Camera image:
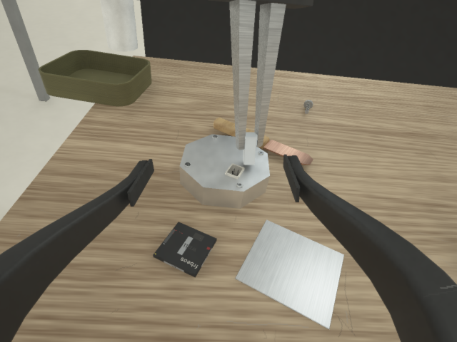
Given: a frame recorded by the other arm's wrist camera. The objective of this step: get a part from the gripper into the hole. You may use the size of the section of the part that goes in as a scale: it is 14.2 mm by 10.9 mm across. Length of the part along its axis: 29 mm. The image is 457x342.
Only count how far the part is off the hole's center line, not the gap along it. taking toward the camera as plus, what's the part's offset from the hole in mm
-13.4 mm
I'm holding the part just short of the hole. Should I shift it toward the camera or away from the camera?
I should shift it toward the camera.
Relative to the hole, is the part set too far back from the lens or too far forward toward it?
Too far back from the lens, 13.4 mm.
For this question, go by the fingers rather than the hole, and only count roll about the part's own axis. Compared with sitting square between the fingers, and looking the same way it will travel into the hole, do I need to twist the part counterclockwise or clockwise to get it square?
counterclockwise
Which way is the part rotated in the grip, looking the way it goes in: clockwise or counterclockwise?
clockwise
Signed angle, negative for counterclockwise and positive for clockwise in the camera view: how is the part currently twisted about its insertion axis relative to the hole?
-26.1°
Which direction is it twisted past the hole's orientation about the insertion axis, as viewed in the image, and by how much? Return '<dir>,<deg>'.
counterclockwise,26.1
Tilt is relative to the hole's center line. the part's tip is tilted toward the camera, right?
yes
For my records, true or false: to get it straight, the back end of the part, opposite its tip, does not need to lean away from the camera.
True
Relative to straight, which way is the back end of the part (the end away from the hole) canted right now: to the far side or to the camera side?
Far side
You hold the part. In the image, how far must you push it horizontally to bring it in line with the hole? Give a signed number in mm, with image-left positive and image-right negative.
+11.9 mm
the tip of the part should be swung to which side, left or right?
left
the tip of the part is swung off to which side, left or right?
right
